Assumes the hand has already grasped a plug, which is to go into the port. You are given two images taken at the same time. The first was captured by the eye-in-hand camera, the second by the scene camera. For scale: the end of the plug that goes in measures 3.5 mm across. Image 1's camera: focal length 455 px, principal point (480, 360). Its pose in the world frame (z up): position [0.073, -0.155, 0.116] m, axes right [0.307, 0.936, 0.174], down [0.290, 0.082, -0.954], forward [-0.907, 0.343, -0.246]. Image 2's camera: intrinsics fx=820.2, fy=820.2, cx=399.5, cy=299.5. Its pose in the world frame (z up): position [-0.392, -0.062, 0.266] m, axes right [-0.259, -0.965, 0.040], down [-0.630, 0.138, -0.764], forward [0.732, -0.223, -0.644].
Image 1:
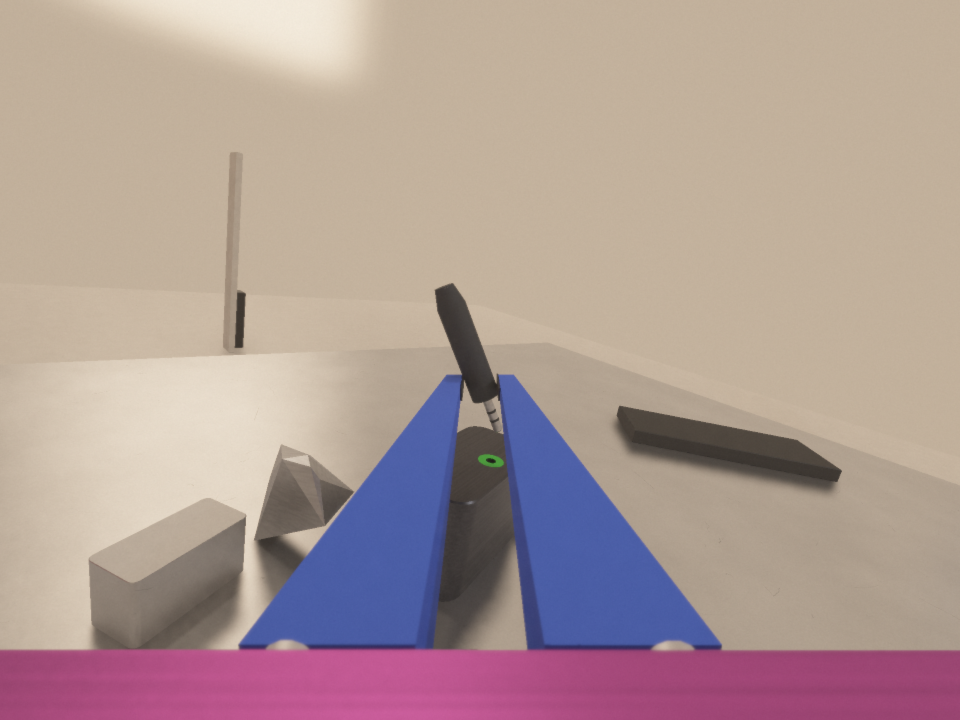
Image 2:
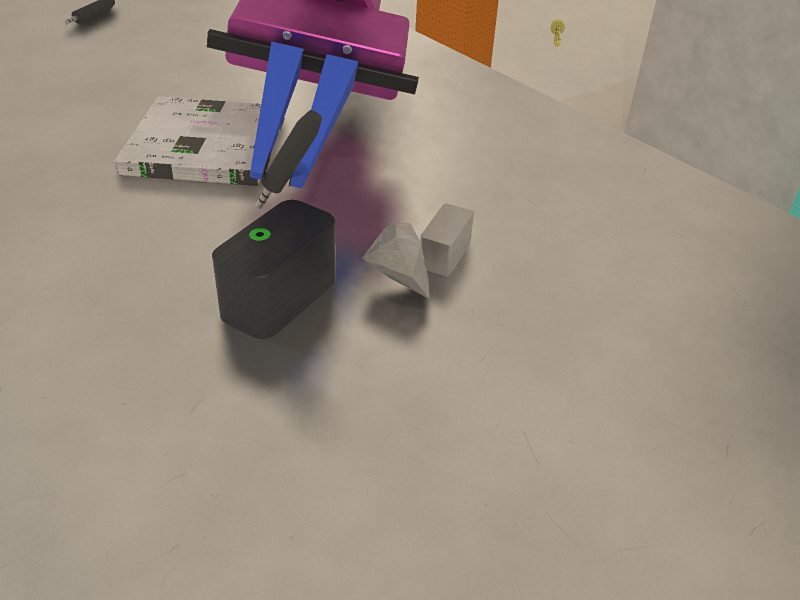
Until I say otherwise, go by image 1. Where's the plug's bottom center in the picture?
(498, 430)

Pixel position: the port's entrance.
(490, 460)

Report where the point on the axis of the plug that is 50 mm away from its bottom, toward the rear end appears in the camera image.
(449, 302)

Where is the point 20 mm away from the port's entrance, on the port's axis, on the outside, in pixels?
(500, 412)

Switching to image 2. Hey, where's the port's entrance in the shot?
(259, 234)

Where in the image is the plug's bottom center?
(258, 206)

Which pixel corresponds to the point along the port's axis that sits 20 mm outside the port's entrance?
(256, 198)

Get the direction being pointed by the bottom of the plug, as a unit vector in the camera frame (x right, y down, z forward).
[-0.53, 0.64, 0.56]

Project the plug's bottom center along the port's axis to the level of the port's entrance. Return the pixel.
(260, 231)

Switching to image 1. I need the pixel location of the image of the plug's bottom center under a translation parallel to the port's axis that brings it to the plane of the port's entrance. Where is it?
(491, 464)

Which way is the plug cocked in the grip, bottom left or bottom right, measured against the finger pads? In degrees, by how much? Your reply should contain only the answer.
right, 20°

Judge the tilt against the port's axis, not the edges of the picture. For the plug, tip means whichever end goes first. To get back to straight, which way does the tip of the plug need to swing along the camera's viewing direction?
Toward the camera

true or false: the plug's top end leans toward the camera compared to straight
true

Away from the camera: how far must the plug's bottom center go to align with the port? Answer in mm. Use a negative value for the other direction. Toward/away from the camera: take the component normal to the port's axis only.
3

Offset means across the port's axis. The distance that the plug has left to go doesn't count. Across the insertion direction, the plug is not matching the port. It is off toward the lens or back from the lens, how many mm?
Toward the lens, 3 mm.

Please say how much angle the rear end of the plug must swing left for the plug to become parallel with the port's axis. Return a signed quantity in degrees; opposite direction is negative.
-30

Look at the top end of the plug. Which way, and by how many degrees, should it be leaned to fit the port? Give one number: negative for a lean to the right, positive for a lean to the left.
-30°

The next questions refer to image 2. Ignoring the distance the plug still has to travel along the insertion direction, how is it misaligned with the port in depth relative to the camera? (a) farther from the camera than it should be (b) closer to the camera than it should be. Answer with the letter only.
a
